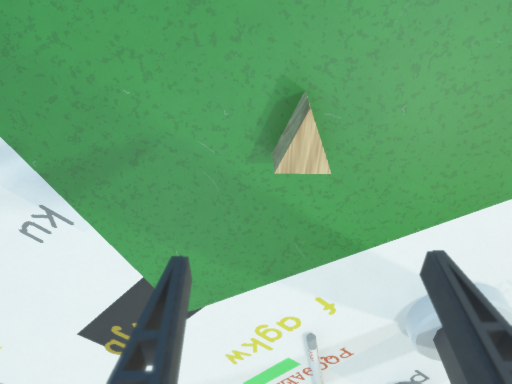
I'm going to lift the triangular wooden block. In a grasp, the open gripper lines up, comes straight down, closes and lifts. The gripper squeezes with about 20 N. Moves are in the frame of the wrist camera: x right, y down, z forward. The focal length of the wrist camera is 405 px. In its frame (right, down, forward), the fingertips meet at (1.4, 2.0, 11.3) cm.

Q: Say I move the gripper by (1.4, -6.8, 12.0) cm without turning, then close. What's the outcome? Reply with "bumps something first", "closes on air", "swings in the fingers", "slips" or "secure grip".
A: secure grip

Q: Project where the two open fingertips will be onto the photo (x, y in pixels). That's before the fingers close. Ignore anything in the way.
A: (248, 110) and (361, 107)

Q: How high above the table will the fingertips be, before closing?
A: 1.0 cm
